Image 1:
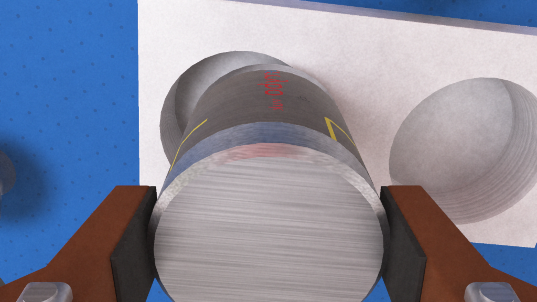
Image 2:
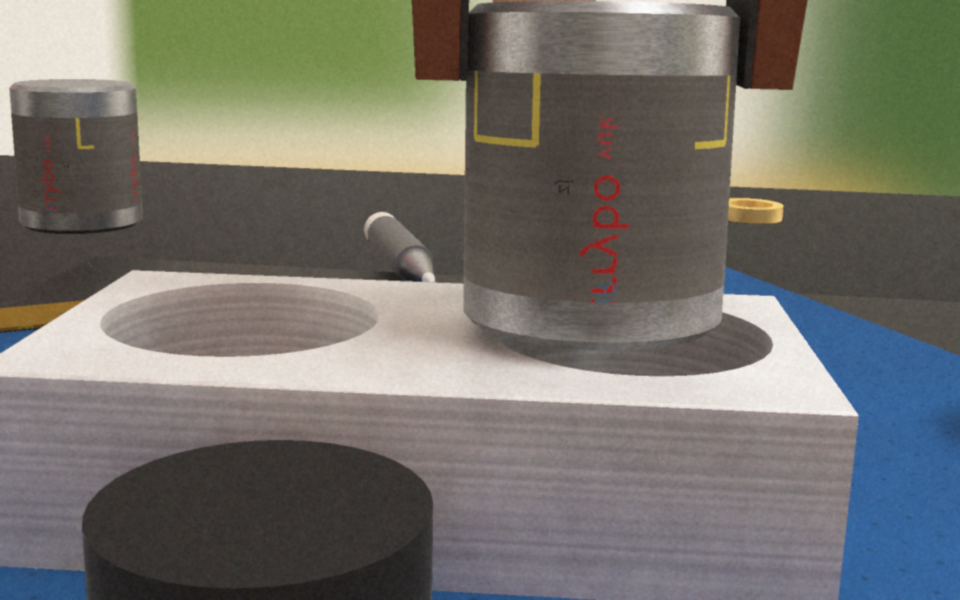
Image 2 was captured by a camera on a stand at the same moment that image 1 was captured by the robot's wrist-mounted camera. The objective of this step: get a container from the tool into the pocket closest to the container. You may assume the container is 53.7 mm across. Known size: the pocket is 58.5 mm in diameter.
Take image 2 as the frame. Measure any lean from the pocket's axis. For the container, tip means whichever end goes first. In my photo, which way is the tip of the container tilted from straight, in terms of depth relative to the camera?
Toward the camera

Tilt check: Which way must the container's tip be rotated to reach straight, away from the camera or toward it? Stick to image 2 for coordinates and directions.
The tip must be rotated 2° away from the camera.

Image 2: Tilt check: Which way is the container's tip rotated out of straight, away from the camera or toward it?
The tip is rotated 2° toward the camera.

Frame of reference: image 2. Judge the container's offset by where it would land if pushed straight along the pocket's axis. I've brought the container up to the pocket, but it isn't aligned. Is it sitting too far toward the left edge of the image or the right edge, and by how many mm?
The left edge, 8.4 mm
